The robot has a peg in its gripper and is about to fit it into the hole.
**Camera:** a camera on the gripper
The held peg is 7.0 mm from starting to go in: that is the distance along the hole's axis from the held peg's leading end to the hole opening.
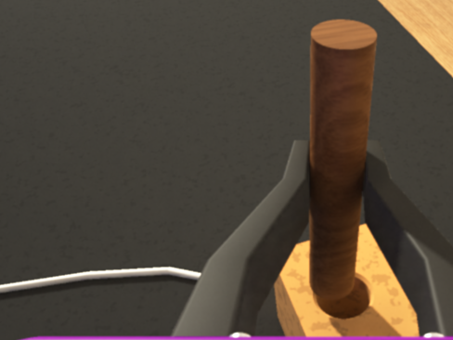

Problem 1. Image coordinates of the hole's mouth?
(343, 293)
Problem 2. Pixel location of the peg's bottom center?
(331, 281)
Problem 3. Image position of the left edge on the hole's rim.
(316, 293)
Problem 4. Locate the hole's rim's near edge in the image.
(343, 316)
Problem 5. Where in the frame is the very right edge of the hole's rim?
(371, 293)
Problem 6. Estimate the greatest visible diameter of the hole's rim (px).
55 px
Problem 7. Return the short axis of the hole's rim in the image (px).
44 px
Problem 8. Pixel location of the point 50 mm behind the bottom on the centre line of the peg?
(336, 175)
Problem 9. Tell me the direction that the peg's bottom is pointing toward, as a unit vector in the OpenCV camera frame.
[-0.04, 0.76, 0.65]
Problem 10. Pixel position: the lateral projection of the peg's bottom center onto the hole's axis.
(343, 281)
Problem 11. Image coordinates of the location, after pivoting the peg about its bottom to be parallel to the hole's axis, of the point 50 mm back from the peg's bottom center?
(330, 174)
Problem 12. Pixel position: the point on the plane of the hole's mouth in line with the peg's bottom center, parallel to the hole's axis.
(331, 293)
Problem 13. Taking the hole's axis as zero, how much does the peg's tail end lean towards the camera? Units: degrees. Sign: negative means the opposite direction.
1
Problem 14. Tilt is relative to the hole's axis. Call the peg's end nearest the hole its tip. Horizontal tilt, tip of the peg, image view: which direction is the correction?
Right
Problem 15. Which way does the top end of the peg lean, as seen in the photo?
Right
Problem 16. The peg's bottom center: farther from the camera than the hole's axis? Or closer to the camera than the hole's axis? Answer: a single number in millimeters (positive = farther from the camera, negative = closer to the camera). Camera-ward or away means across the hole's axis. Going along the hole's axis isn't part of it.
0.1
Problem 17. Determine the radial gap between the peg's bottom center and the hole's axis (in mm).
4.3 mm
